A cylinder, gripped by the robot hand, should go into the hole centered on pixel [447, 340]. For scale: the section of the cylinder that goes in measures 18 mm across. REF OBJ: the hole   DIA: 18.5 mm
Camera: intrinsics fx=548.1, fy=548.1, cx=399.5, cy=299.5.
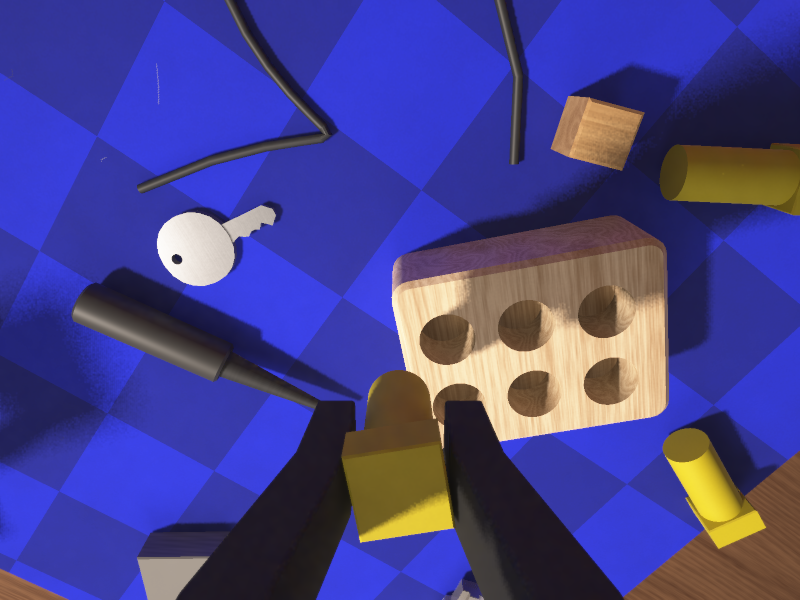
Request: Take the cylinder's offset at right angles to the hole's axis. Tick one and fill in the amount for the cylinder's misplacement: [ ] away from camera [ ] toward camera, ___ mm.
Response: Away from camera, 5 mm
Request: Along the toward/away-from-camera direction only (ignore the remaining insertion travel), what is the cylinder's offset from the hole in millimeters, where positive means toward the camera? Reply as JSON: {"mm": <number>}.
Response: {"mm": -5}
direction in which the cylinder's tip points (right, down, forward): [0.00, -0.24, 0.97]
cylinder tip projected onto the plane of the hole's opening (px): [399, 358]
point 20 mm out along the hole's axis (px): [452, 369]
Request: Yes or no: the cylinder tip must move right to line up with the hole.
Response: yes
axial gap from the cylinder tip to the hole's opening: 25 mm
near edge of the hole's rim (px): [445, 314]
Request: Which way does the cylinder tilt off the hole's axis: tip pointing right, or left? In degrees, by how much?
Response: left, 1.0 deg
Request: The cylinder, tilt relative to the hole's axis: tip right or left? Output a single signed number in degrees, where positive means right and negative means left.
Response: -1.0
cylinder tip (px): [399, 399]
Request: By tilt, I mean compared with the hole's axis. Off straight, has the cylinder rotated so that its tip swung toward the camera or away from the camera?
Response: Away from the camera
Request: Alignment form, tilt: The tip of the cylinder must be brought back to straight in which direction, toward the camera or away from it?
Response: The tip must be brought back 8.0° toward the camera.
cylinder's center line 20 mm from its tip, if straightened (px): [399, 441]
